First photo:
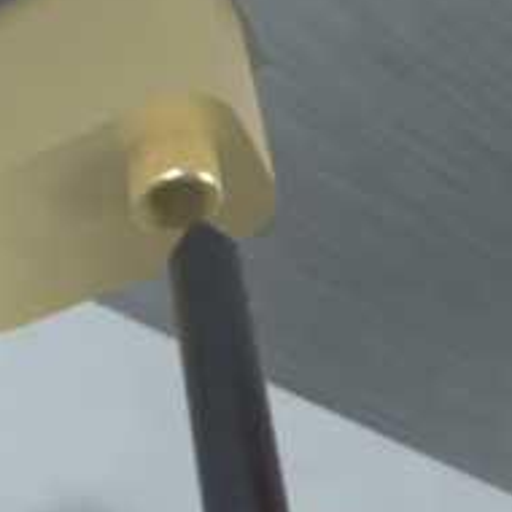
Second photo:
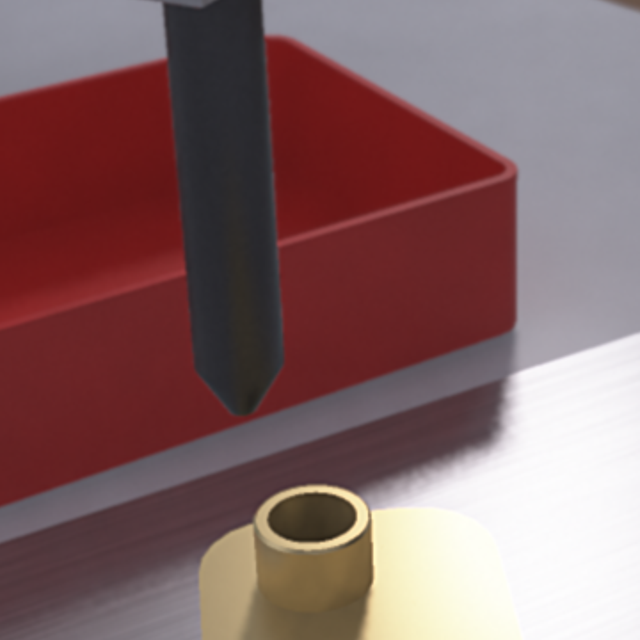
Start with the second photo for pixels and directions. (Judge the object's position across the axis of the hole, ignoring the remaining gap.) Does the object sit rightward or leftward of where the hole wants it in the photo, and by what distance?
Leftward, 7.2 mm

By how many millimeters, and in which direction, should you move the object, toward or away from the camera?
4.5 mm toward the camera

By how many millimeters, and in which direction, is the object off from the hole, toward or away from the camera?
4.5 mm away from the camera
